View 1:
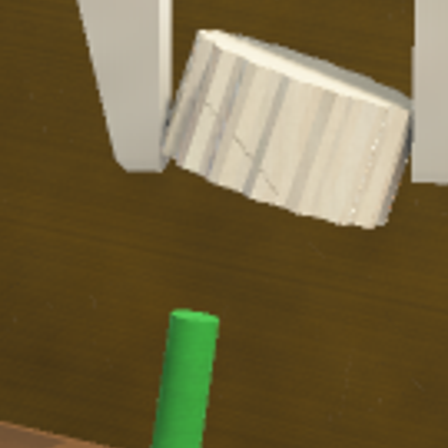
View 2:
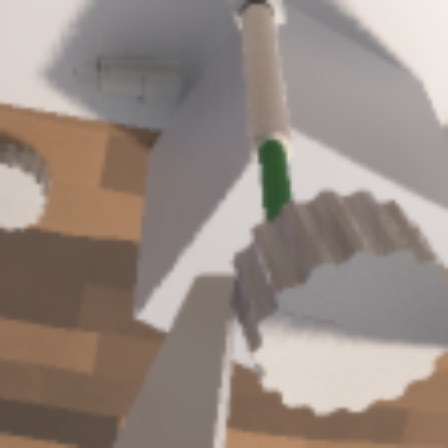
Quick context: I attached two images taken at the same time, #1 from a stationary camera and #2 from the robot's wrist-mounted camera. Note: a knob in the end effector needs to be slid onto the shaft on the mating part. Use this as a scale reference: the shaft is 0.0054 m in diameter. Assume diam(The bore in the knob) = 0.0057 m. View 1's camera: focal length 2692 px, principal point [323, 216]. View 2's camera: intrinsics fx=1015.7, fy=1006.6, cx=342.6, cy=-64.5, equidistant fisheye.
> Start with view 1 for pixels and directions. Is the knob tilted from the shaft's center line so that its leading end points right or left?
left

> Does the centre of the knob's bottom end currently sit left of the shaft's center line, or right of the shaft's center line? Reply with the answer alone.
right

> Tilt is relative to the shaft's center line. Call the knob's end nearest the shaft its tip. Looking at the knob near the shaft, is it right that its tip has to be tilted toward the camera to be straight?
Yes

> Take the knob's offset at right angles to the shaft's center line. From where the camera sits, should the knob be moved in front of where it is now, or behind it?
in front

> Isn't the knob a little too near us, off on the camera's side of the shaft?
No

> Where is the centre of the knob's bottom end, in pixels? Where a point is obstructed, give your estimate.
[272, 185]

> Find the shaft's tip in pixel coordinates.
[194, 316]

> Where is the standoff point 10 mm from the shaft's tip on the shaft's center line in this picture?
[207, 226]

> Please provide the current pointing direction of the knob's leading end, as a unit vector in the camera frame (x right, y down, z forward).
[-0.33, 0.93, 0.16]

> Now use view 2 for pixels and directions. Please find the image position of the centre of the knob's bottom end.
[327, 272]

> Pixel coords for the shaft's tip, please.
[290, 304]

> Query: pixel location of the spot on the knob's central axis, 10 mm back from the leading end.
[350, 317]

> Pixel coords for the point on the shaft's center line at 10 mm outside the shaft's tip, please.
[295, 346]

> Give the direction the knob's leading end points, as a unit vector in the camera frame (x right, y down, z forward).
[-0.30, -0.31, 0.90]

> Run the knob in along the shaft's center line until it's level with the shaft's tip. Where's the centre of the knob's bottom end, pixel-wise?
[317, 217]

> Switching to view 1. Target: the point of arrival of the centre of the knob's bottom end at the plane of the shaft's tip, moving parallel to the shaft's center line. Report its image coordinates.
[255, 299]
